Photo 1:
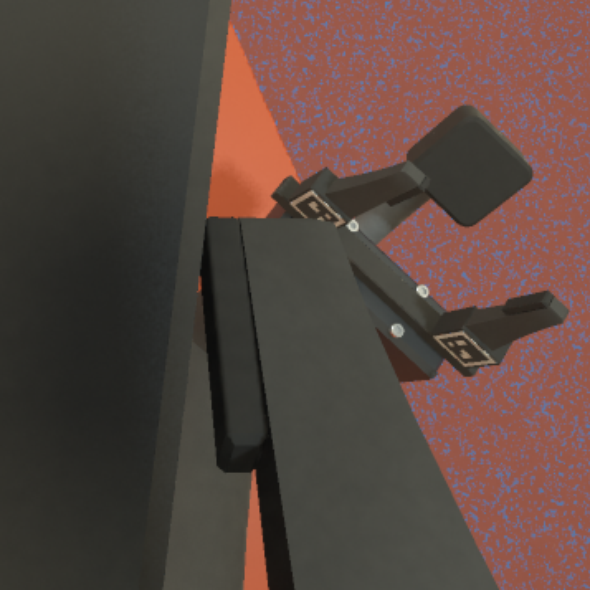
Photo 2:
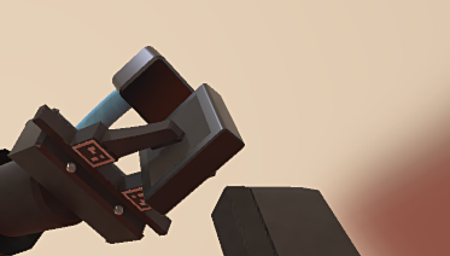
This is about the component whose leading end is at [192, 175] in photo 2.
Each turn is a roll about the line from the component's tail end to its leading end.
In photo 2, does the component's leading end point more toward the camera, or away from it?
Toward
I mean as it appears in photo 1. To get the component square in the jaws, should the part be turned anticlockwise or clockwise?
Anticlockwise
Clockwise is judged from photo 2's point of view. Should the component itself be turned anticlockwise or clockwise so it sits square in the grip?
Clockwise
